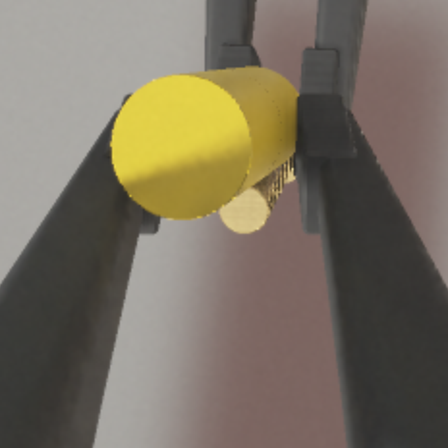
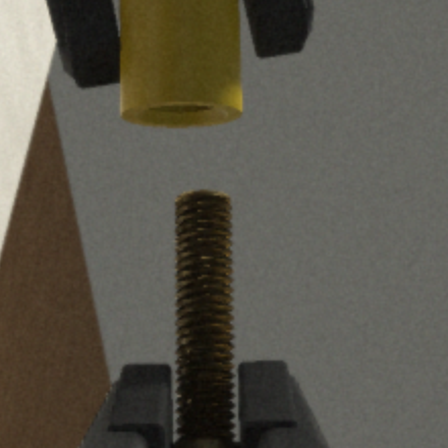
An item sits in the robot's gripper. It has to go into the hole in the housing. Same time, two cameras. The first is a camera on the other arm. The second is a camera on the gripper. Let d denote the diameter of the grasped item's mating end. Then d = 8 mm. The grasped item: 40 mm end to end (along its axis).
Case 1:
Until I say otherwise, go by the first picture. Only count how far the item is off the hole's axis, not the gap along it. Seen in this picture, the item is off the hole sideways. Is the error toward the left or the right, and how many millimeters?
Toward the left, 2.9 mm
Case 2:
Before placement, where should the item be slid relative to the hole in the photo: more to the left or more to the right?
It should be slid more to the right.
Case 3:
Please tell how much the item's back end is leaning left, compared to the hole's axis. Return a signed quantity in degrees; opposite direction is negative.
-0.9
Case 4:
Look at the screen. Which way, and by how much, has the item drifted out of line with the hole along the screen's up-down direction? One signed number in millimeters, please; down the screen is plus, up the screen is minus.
+14.1 mm
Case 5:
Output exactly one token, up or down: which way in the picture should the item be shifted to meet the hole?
up
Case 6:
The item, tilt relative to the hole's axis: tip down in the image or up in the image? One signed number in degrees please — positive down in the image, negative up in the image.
10.5
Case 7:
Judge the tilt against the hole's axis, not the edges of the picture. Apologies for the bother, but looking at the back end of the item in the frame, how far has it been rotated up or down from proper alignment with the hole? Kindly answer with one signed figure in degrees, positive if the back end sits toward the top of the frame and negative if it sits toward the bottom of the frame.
+10.5°
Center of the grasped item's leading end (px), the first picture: (243, 209)
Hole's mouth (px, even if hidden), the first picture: (253, 119)
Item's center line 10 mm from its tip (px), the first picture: (254, 189)
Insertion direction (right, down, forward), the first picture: [-0.16, -0.10, -0.98]
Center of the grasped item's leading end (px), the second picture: (203, 198)
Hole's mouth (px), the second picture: (181, 115)
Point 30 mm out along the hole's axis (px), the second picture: (185, 356)
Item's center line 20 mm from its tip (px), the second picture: (204, 343)
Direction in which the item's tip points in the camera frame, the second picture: [-0.02, -0.94, 0.33]
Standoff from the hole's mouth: 8.5 mm
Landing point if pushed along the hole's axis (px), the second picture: (202, 137)
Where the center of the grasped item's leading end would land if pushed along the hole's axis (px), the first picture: (233, 217)
